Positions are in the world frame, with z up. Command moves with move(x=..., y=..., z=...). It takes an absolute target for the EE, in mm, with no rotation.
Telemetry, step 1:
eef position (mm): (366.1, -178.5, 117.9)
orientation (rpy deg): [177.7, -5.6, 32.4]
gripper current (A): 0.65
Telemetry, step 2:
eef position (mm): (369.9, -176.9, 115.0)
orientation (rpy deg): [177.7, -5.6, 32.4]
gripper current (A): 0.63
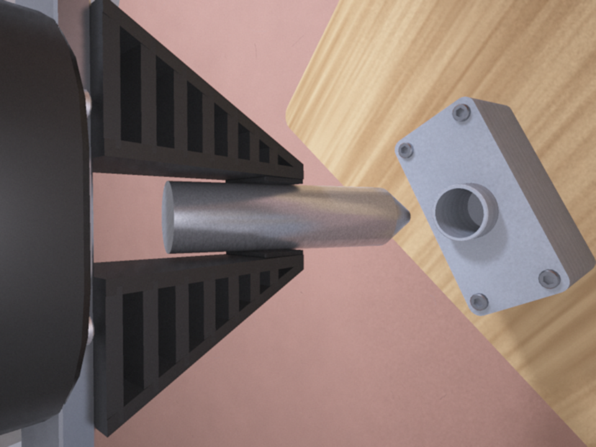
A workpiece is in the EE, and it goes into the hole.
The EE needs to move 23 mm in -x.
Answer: move(x=346.9, y=-176.9, z=115.0)

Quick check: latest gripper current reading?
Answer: 0.63 A
